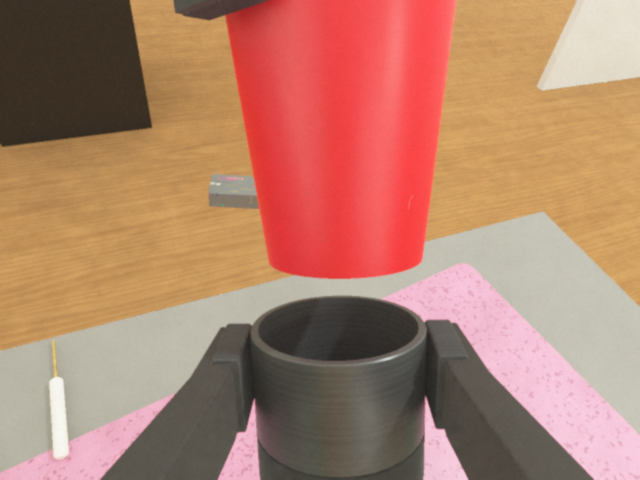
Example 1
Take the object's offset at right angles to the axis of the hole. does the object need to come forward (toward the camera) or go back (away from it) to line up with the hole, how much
back, 2.5 mm
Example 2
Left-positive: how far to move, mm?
2.8 mm
